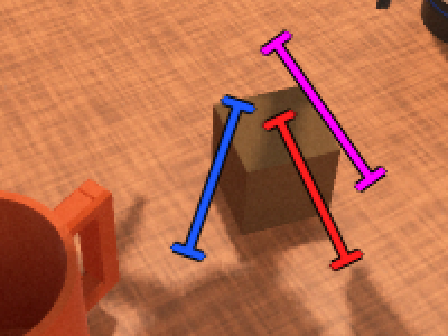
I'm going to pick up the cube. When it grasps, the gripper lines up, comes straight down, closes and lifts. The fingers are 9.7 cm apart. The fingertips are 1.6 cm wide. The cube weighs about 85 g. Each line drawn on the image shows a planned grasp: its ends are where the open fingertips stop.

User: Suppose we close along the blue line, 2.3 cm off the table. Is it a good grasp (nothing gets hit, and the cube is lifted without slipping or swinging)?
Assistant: No
